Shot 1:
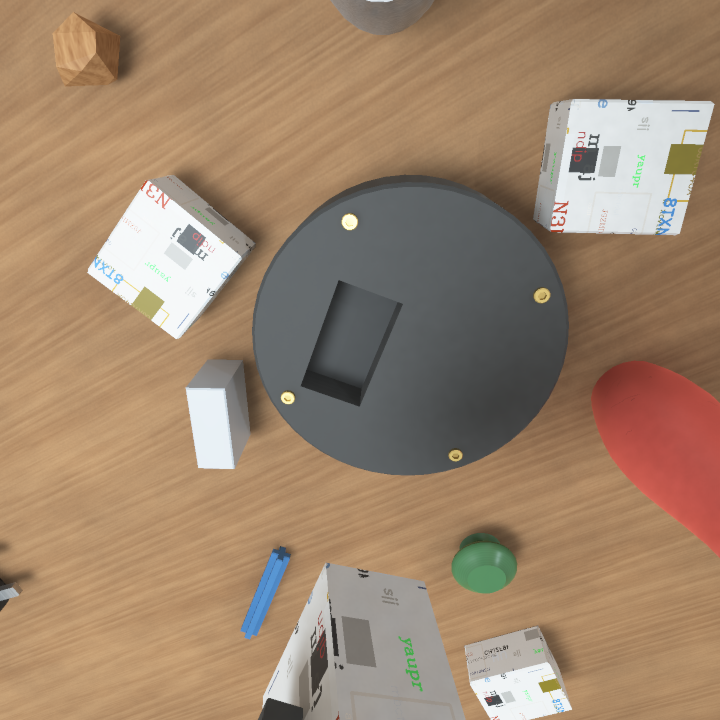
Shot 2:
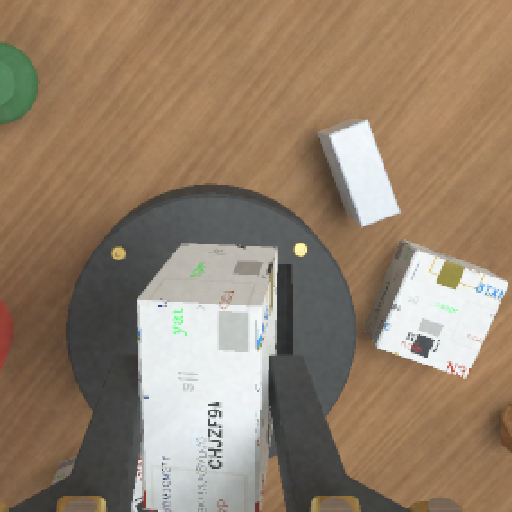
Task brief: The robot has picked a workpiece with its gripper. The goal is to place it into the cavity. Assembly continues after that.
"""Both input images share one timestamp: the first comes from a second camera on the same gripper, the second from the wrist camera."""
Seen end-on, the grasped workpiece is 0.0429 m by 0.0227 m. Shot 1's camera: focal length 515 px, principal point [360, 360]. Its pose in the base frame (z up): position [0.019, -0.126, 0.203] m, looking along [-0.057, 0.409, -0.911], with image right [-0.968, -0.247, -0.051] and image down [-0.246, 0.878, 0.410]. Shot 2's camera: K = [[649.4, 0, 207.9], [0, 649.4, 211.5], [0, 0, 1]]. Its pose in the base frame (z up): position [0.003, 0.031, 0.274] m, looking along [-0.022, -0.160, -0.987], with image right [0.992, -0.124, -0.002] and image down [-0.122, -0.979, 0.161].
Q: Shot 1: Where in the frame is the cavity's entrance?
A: [349, 346]
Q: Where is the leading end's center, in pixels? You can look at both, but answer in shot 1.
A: [340, 637]
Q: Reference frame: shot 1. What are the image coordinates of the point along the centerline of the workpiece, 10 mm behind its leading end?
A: [344, 680]
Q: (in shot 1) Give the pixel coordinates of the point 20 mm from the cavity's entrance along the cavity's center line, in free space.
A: [345, 370]
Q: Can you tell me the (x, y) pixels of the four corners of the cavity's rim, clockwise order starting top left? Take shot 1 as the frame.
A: [338, 280], [403, 303], [359, 406], [300, 386]
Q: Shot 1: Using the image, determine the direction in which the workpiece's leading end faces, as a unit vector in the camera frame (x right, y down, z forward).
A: [-0.13, -0.42, 0.90]
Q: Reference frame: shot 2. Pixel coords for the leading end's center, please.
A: [229, 329]
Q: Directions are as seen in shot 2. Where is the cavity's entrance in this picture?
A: [261, 319]
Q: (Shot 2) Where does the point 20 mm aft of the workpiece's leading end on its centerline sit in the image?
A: [216, 366]
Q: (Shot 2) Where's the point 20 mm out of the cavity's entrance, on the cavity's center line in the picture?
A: [266, 337]
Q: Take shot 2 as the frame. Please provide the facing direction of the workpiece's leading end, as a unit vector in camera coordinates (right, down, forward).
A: [0.17, -0.21, 0.96]
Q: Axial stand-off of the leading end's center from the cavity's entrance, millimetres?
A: 92.5 mm
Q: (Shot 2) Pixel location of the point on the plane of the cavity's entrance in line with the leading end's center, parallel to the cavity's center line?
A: [222, 247]
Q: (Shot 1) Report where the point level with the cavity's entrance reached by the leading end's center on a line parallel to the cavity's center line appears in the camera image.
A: [360, 423]
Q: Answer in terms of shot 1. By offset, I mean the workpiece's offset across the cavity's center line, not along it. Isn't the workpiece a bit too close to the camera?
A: No
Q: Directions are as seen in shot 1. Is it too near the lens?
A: No
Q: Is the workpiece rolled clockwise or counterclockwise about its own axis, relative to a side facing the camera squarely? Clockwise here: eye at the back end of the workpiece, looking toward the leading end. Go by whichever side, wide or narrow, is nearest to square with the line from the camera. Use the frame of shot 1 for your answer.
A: Clockwise
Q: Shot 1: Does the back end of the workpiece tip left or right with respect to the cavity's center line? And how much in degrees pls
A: 10 degrees right
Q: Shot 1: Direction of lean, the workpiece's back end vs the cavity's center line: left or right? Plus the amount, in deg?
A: 10 degrees right
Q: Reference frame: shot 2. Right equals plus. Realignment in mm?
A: 10.1 mm
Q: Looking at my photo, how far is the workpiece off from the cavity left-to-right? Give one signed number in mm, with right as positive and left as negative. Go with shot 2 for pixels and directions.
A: -10.1 mm
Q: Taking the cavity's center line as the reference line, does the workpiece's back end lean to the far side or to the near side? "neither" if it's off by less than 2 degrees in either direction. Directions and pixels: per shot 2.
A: neither
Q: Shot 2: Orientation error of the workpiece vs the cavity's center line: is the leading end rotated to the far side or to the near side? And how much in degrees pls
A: 1 degree to the near side
